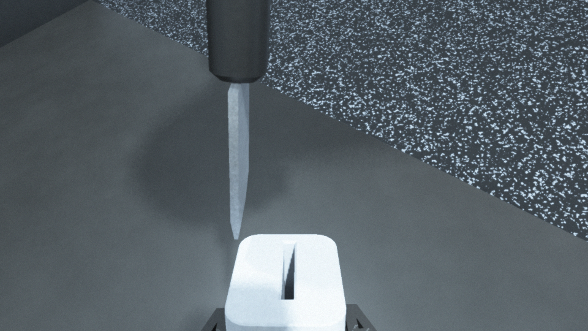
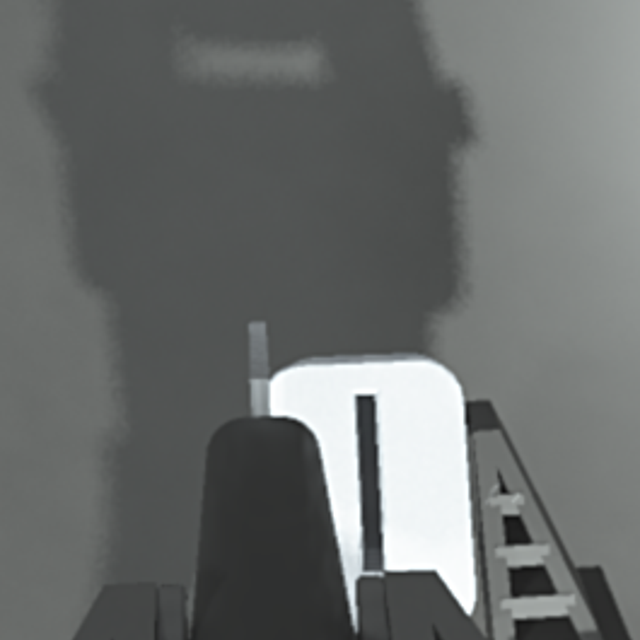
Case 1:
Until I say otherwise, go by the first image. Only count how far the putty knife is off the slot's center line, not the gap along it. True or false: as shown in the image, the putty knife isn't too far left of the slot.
False

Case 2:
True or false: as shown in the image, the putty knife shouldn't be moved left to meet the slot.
True

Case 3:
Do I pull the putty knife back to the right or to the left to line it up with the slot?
right

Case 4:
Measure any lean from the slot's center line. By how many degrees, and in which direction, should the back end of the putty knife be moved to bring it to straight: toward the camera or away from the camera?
11°, away from the camera

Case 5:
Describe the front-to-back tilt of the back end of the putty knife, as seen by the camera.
Leaning toward the camera

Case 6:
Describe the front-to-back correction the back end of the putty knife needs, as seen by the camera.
Leaning away from the camera

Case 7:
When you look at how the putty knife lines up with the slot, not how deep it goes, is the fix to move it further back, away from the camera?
No

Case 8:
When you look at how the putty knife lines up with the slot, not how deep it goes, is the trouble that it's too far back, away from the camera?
Yes

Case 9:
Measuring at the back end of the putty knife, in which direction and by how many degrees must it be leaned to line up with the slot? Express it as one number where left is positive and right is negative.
+3°
